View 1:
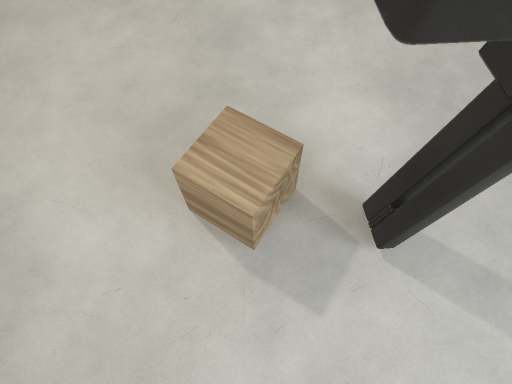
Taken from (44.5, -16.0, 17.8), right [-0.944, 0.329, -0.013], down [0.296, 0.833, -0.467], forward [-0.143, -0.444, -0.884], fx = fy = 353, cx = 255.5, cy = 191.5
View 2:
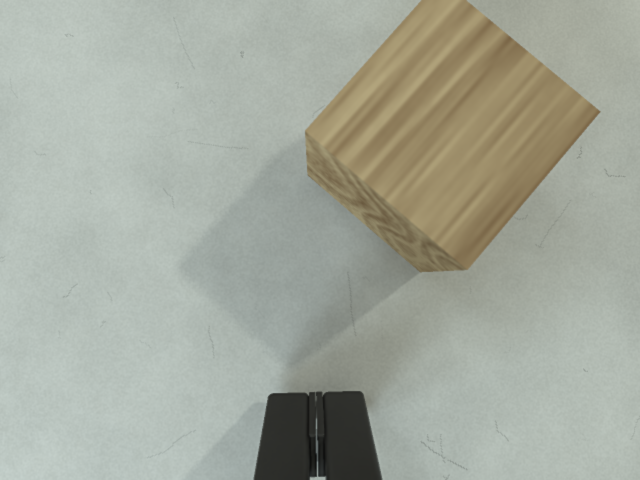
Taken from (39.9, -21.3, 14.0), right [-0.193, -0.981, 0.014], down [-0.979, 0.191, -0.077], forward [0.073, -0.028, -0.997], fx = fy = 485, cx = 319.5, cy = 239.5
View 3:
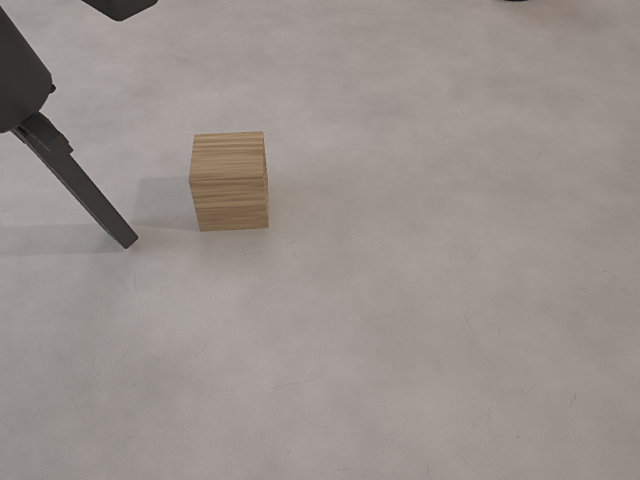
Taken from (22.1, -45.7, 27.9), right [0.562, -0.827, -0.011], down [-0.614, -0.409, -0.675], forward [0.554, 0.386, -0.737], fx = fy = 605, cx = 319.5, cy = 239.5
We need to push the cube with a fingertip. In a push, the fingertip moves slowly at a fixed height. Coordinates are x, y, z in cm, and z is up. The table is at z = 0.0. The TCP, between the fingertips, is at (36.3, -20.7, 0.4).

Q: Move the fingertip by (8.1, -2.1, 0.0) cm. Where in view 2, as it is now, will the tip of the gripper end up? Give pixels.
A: (331, 112)

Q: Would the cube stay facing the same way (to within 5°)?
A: No

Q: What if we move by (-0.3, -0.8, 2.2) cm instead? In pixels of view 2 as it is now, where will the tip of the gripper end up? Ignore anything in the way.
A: (353, 443)
